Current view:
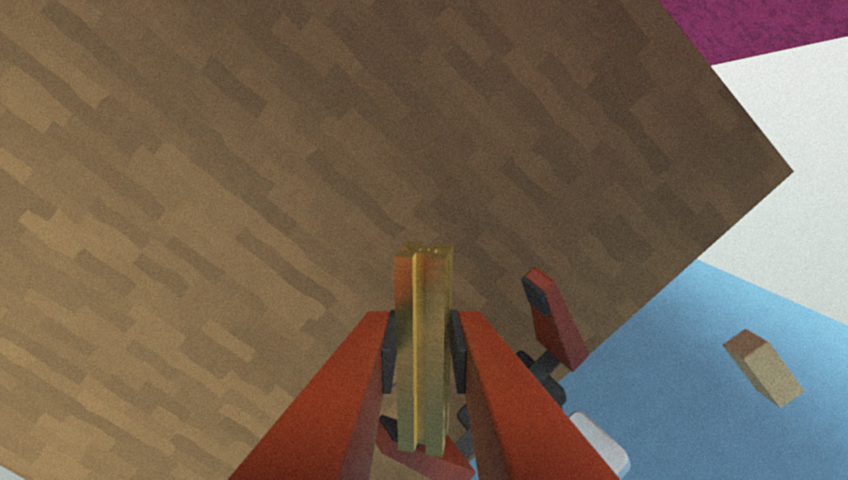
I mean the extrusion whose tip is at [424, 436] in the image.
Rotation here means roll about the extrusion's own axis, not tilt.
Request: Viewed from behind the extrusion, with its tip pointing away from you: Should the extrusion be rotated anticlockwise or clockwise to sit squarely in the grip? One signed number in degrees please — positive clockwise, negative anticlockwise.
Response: -12
